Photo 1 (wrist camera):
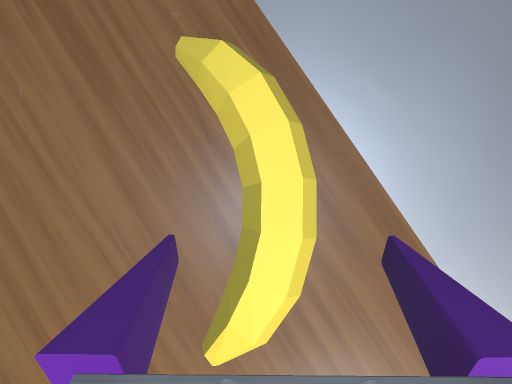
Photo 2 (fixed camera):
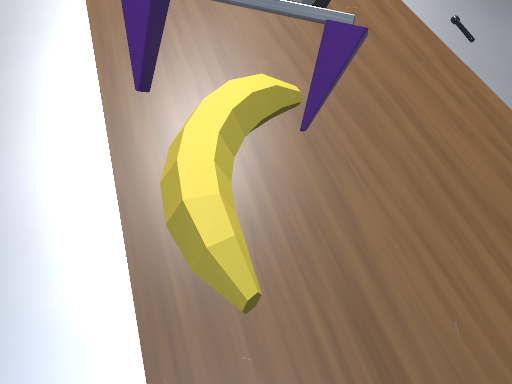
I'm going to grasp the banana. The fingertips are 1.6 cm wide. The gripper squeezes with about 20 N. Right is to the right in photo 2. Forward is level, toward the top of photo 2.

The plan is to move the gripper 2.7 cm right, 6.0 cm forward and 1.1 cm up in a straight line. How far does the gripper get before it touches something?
All the way
